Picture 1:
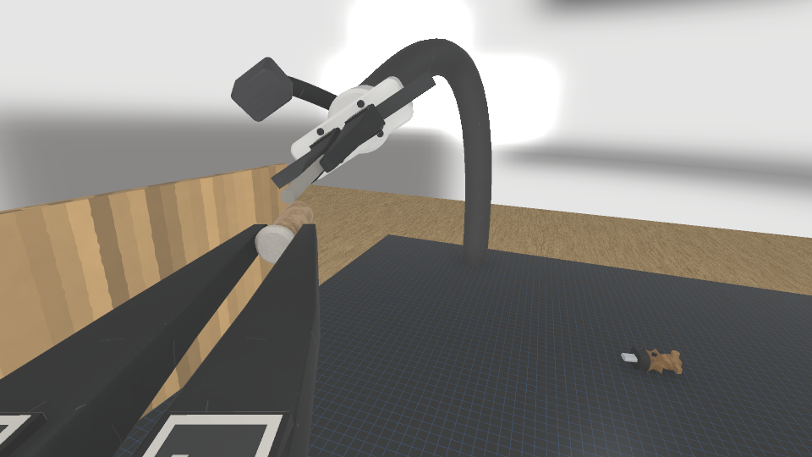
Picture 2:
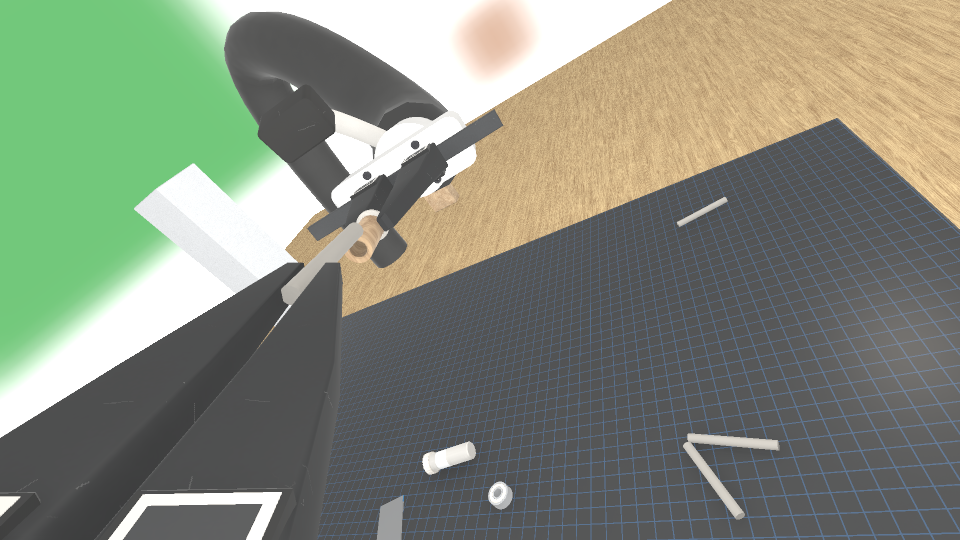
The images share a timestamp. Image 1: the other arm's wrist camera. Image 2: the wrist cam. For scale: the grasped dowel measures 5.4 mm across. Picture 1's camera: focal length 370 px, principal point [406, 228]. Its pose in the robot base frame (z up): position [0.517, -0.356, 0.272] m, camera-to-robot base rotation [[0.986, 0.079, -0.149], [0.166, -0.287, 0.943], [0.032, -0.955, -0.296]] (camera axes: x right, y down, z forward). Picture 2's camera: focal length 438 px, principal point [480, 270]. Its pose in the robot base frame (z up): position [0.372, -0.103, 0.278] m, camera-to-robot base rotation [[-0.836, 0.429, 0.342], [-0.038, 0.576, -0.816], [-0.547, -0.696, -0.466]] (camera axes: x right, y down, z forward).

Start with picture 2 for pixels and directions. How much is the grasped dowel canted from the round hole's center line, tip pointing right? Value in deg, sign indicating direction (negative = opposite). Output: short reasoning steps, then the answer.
Tip at [355, 230]
30 mm back along its center line: [320, 265]
If it were straight, that would be at [330, 265]
The difference has a component of 10.5 px left
At about 3.61 px/mm, that's 10.5 / 3.61 = 2.9 mm
Its rear end leans asin(2.9 / 30) = 6° that way, so its tip points right
Answer: 6
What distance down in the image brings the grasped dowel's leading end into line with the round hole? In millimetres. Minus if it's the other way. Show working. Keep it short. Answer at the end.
Tip at [355, 230], round hole at [358, 249]
Gap along the axis ≈ 0.4 mm
Pushed straight in, it lands at [355, 229]
Its miss has a component of 20.1 px up in the image
Scale that way ≈ 2.73 px/mm
Offset = 20.1 / 2.73 = 7.4 mm
Answer: 7.4
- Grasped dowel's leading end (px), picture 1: [287, 197]
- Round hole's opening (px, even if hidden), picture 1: [299, 213]
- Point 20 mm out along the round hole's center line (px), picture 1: [312, 195]
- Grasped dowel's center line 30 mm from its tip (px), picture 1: [313, 171]
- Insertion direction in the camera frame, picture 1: [-0.01, 0.41, -0.91]
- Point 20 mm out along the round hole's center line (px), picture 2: [343, 273]
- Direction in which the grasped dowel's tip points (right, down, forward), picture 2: [0.07, -0.42, 0.91]
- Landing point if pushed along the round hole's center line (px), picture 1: [287, 197]
